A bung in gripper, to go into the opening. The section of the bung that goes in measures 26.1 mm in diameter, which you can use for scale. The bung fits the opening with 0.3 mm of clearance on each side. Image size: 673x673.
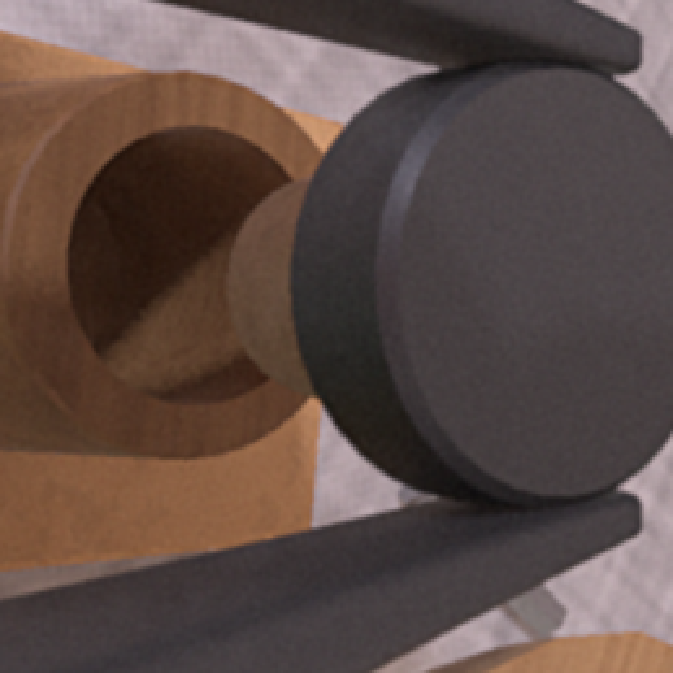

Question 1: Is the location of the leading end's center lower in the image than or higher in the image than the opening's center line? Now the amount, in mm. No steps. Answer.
2.1 mm lower
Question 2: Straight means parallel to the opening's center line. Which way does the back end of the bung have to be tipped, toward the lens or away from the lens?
Away from the lens
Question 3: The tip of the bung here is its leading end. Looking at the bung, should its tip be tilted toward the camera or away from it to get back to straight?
toward
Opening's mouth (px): [206, 265]
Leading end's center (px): [336, 286]
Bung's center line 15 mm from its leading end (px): [452, 284]
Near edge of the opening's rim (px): [66, 265]
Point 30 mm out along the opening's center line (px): [465, 262]
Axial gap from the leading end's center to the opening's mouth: 15.5 mm
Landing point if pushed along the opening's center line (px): [208, 287]
